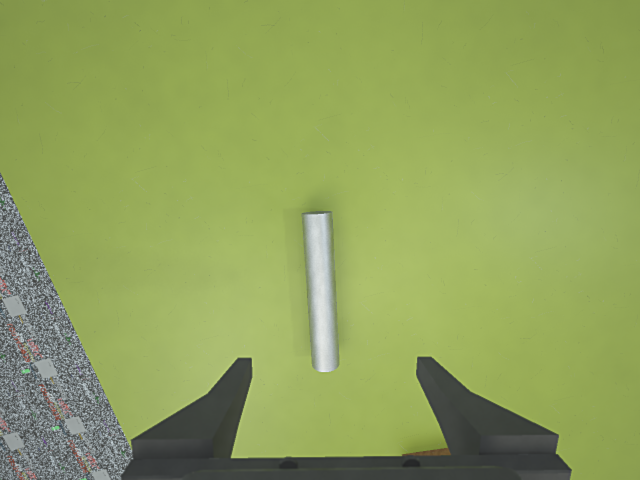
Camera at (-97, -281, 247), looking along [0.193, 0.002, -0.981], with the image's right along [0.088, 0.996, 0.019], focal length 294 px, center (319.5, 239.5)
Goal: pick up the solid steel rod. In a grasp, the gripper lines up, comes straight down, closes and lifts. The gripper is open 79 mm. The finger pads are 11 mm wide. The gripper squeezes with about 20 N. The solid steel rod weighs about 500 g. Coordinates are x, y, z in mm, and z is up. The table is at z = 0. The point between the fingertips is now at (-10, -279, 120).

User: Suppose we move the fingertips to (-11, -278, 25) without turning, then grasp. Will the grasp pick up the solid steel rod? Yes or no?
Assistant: No
